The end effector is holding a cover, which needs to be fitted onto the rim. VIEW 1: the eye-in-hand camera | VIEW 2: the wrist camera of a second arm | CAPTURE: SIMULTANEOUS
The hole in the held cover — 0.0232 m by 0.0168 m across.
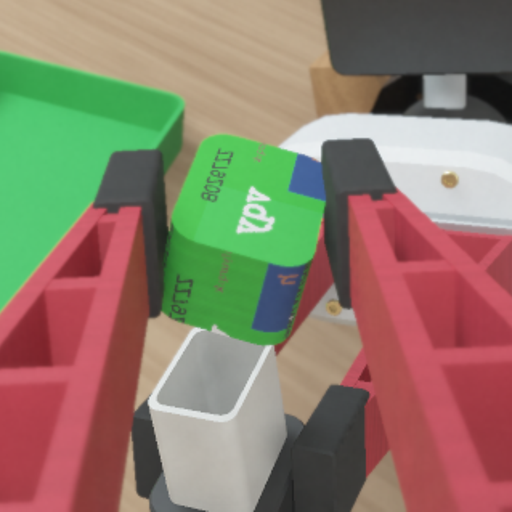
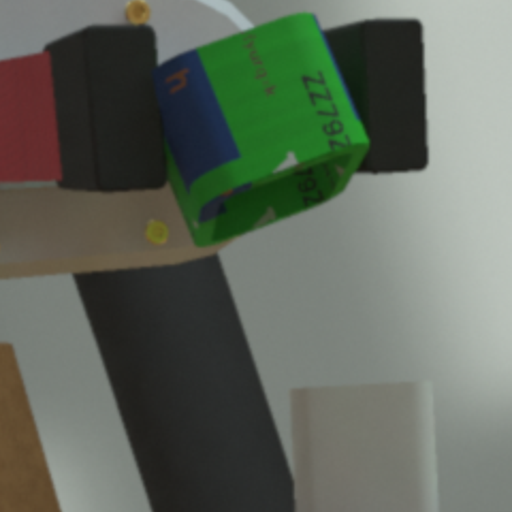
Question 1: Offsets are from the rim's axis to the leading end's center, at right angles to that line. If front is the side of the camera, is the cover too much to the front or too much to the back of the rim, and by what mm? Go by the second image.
Too much to the back, 2.6 mm.
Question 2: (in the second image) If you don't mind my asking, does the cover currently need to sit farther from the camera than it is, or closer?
closer
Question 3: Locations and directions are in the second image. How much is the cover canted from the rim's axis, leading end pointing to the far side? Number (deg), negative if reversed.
-1
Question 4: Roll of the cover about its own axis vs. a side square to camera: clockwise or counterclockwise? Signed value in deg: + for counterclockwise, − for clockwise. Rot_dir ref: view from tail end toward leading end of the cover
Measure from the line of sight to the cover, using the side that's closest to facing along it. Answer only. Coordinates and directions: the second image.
+11
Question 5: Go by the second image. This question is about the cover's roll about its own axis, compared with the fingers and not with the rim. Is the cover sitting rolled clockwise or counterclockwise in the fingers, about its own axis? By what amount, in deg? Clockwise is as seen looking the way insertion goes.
Clockwise, 13°
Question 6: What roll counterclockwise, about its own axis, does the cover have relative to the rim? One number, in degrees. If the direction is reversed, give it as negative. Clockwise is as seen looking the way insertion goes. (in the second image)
+10
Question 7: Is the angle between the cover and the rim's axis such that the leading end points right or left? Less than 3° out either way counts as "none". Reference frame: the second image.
Right
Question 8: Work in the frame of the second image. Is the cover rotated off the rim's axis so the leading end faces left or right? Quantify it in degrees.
Right, 20°
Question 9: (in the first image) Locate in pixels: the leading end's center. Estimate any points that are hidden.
[235, 274]
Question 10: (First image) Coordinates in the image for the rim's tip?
[212, 370]
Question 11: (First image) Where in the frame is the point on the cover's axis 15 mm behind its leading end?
[252, 202]
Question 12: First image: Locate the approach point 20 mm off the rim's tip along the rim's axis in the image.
[194, 277]
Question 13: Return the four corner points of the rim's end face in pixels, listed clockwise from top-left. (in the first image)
[195, 323], [277, 335], [231, 424], [143, 407]
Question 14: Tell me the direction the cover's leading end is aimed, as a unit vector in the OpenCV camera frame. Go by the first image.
[-0.16, 0.82, 0.55]
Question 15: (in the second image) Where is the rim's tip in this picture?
[360, 388]
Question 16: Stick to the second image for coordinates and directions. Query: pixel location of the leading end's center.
[278, 199]
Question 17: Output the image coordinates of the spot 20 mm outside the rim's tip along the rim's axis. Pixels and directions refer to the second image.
[351, 221]
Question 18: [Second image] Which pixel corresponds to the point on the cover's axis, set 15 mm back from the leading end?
[231, 86]
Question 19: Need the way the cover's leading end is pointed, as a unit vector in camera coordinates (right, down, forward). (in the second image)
[0.38, 0.92, -0.01]
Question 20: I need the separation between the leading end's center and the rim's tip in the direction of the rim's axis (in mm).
23.5 mm
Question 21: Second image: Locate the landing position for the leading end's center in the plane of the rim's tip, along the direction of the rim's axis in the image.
[289, 393]
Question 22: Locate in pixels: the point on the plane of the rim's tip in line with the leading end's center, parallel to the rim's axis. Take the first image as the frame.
[253, 387]
